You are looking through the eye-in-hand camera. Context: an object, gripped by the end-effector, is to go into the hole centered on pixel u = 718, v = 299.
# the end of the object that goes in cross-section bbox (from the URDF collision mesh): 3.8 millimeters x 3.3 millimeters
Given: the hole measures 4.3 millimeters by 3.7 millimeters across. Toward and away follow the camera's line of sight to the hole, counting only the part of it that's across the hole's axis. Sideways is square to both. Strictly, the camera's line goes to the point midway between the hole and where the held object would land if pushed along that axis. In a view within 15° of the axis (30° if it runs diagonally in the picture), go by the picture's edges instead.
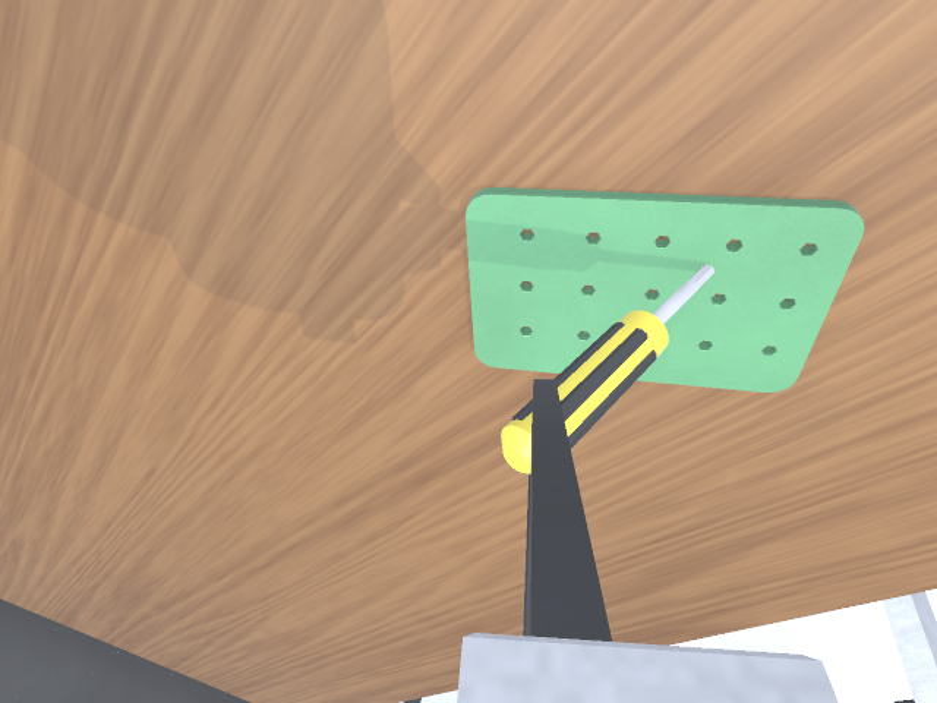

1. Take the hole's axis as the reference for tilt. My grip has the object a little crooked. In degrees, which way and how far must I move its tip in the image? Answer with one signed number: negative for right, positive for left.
29°
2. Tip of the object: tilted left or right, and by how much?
Right by 29°
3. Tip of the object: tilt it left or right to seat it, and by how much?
Left by 29°
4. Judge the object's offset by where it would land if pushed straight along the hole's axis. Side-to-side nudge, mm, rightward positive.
1.2 mm
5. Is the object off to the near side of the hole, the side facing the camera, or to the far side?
near
